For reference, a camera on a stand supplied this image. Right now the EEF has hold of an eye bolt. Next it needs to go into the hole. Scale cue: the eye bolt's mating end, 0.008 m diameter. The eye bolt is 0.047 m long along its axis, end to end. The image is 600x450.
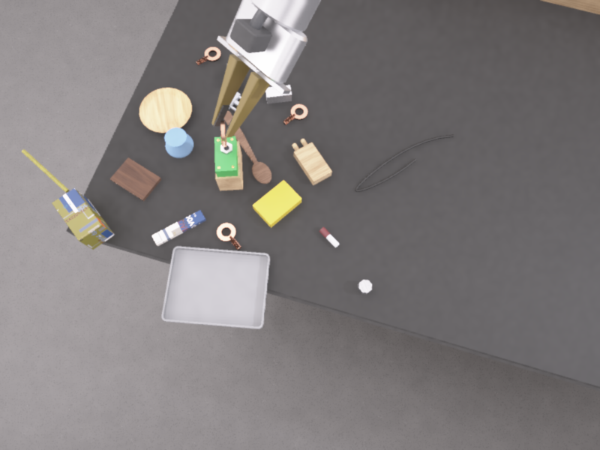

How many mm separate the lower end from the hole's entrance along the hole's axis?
Hard to tell at this size: roughly 0 to 28 mm. A closer look would help.
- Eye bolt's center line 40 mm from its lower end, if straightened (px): (220, 130)
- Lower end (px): (224, 144)
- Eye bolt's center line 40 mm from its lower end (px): (222, 127)
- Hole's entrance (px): (226, 147)
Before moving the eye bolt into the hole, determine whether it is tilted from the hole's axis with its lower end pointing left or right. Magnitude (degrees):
Left, 7 degrees
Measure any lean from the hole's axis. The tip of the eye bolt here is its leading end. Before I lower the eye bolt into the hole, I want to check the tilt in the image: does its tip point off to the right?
No
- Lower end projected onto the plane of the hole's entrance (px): (224, 147)
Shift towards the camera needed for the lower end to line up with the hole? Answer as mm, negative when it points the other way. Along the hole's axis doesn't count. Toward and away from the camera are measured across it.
+1.1
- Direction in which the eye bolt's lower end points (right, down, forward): [-0.11, 0.42, 0.90]
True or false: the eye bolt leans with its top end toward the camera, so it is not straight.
False
